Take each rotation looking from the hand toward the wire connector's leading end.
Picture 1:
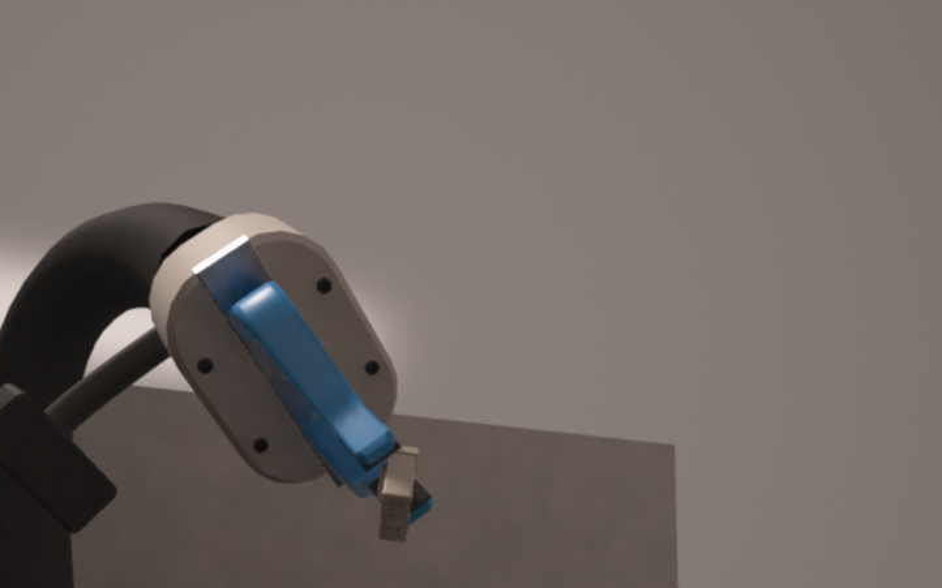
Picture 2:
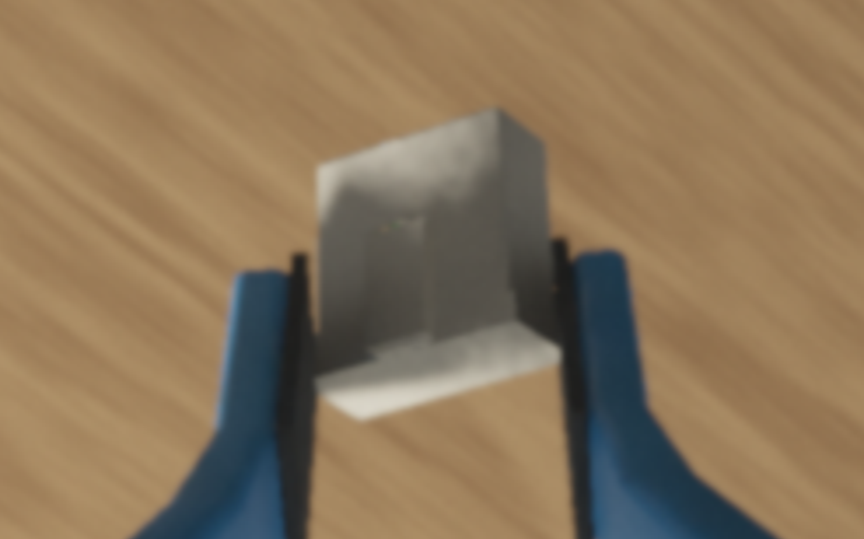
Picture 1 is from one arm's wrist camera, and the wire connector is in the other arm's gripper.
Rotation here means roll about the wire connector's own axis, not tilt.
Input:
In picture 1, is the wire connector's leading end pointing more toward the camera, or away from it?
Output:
toward
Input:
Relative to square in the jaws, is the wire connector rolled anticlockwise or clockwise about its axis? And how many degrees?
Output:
30 degrees anticlockwise
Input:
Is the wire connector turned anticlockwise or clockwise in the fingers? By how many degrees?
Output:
30 degrees anticlockwise
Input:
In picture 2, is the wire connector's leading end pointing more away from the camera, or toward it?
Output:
away
